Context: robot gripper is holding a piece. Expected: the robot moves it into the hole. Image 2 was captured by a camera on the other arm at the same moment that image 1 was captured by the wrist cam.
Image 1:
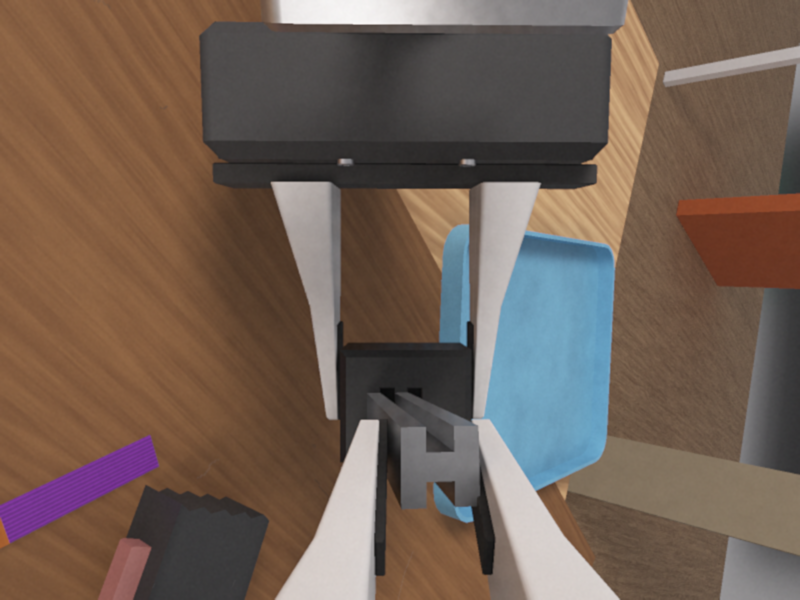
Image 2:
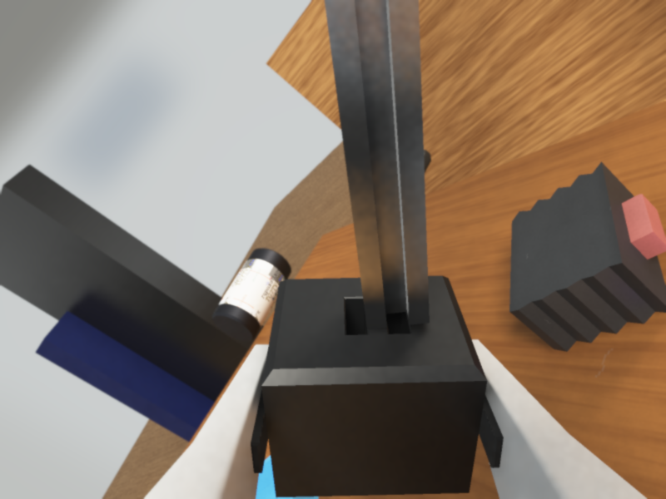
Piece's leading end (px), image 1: [387, 413]
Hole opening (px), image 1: [400, 409]
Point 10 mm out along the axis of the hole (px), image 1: [401, 416]
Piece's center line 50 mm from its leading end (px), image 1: [409, 435]
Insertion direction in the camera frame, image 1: [-0.02, 0.00, 1.00]
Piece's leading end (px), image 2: [394, 305]
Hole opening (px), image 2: [376, 314]
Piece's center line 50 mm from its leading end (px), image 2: [373, 52]
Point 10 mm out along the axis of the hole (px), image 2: [376, 272]
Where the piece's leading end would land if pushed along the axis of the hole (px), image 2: [394, 311]
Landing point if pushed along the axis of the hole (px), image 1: [387, 412]

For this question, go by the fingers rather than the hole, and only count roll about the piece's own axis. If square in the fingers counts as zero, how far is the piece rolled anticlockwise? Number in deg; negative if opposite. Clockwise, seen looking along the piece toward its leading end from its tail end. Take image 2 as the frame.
0

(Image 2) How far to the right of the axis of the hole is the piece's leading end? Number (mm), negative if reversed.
4

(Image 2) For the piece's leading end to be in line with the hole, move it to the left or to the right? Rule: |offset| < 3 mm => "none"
Left

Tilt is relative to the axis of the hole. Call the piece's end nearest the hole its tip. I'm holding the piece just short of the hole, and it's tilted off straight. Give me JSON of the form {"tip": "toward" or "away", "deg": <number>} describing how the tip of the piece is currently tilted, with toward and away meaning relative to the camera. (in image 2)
{"tip": "away", "deg": 6}

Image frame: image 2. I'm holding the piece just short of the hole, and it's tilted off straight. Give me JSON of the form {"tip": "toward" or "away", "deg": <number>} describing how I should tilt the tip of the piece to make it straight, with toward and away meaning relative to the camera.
{"tip": "toward", "deg": 6}

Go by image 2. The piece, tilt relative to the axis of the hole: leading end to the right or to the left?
Right

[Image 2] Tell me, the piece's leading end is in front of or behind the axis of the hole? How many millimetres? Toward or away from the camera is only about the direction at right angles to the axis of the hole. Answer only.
Behind, 1 mm

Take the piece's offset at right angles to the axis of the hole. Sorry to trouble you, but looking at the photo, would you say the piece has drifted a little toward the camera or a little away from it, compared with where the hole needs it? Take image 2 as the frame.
away
